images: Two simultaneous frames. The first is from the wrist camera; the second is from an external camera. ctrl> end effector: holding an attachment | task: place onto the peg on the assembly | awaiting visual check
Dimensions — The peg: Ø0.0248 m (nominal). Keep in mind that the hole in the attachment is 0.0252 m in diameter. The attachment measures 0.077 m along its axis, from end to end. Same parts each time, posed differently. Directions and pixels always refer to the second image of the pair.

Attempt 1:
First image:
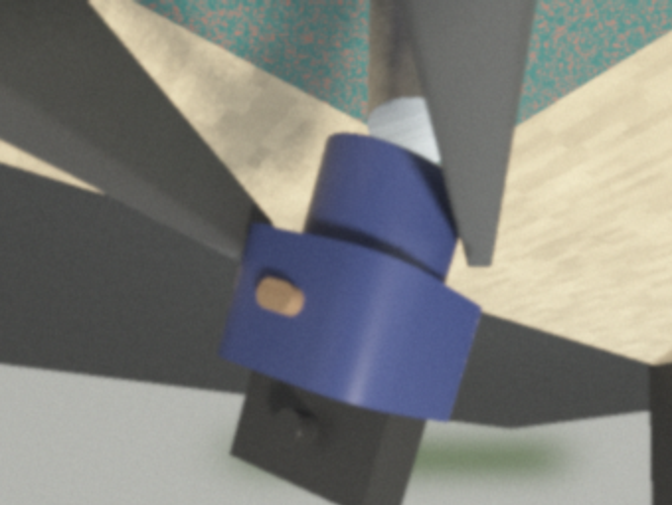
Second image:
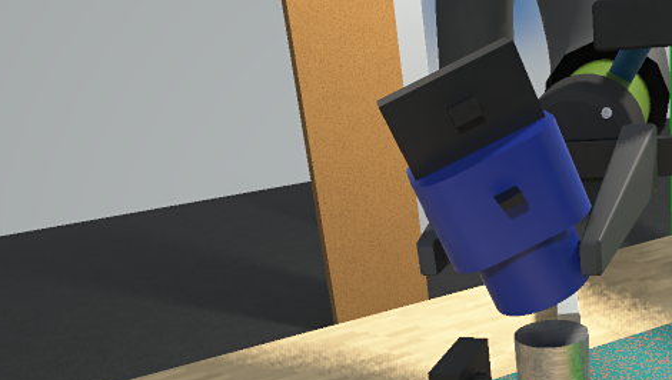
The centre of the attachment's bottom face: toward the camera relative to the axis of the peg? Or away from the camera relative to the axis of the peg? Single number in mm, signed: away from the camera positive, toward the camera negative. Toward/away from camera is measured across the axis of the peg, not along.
7.0
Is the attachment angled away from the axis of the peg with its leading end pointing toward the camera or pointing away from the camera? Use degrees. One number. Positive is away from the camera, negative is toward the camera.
6
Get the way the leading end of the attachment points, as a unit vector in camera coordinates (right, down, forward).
[0.41, 0.82, 0.40]

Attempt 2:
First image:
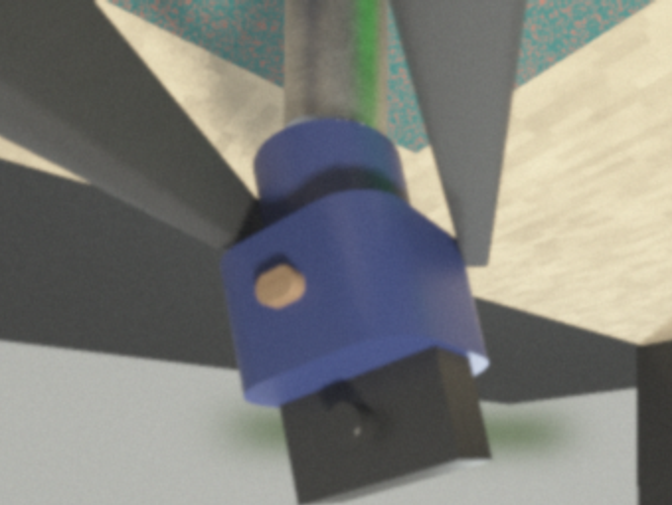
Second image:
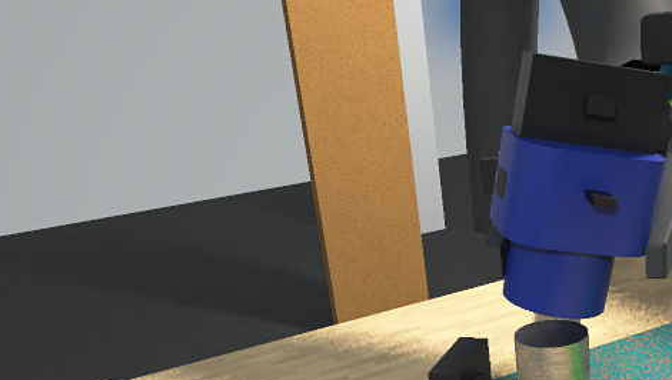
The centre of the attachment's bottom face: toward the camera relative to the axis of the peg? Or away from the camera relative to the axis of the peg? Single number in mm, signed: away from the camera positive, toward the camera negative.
5.6
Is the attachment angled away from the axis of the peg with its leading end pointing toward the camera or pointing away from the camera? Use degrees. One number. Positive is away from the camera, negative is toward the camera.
-2
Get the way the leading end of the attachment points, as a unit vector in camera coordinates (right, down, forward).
[-0.15, 0.93, 0.32]

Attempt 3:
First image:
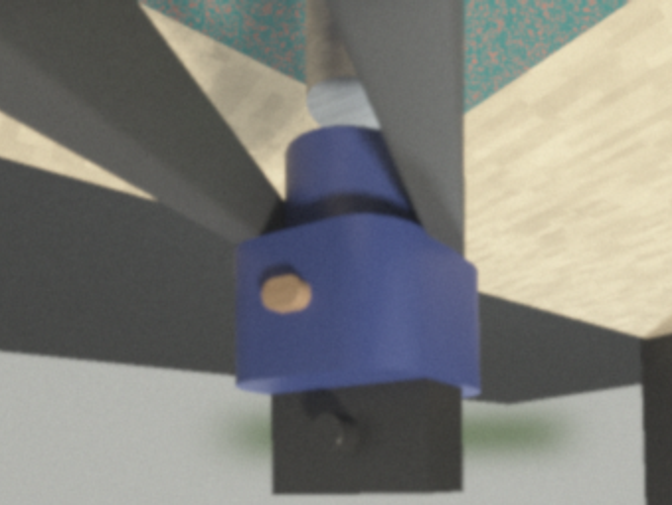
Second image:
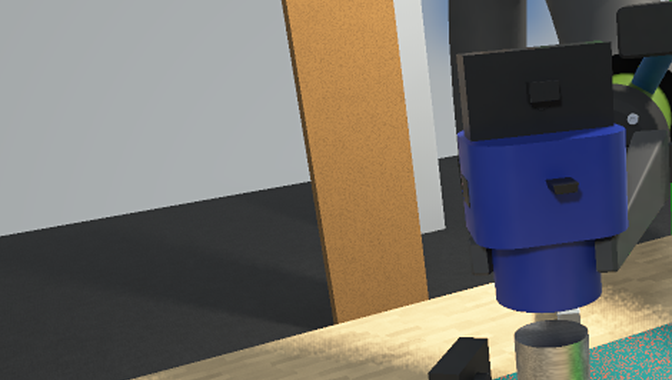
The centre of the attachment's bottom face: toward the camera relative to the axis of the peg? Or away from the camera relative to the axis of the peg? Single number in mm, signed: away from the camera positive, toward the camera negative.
0.0
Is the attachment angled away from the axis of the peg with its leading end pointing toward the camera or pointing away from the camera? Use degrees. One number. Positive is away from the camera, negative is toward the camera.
0
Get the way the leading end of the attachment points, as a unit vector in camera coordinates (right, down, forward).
[0.08, 0.94, 0.34]

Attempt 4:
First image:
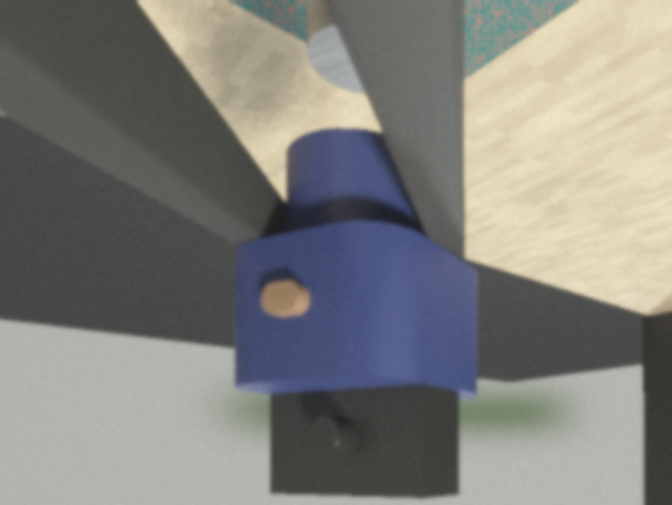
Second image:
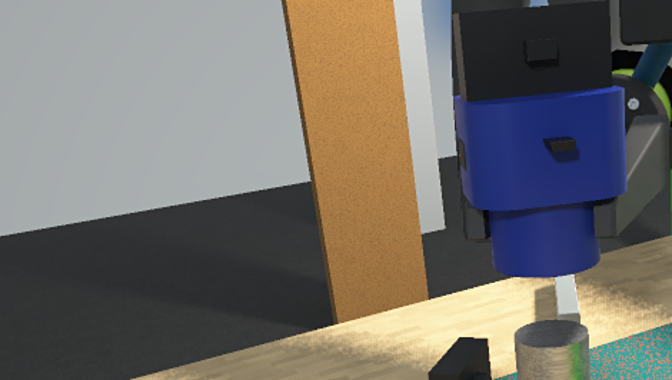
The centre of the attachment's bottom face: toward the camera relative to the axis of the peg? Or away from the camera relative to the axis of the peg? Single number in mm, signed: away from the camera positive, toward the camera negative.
0.0
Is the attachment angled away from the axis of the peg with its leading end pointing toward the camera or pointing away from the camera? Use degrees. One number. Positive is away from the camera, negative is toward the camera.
0
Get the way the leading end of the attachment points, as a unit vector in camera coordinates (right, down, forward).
[0.08, 0.94, 0.34]
